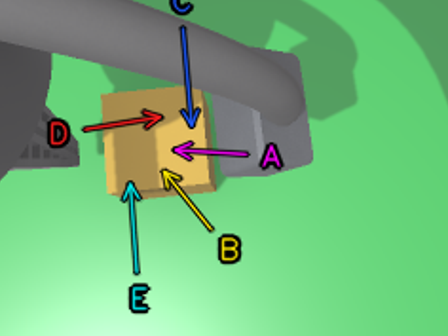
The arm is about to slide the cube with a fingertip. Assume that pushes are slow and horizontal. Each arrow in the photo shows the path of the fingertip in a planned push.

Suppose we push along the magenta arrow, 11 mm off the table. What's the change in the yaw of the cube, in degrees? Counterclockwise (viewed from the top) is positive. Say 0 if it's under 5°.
0

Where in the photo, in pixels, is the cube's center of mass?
[163, 146]

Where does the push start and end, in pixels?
From [246, 154] to [175, 150]
